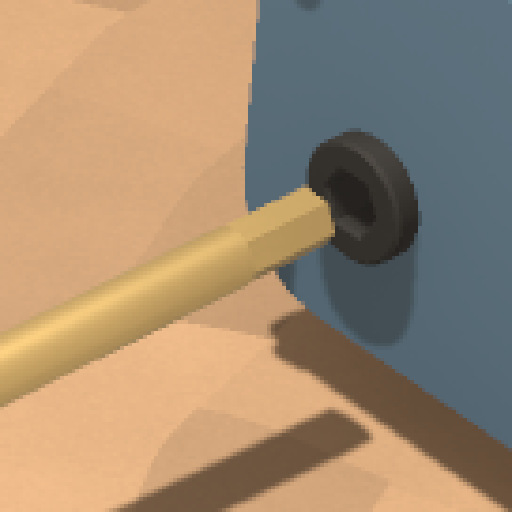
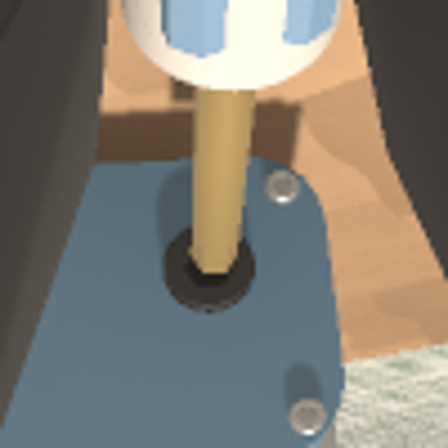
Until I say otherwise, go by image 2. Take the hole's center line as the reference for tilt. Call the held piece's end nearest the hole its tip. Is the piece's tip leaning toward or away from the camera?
It's leaning toward the camera.
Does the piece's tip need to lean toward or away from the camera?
It needs to lean away from the camera.
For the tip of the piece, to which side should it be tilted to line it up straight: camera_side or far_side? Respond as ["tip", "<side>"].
["tip", "far_side"]
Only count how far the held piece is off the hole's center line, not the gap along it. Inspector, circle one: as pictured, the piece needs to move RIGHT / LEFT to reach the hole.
Left
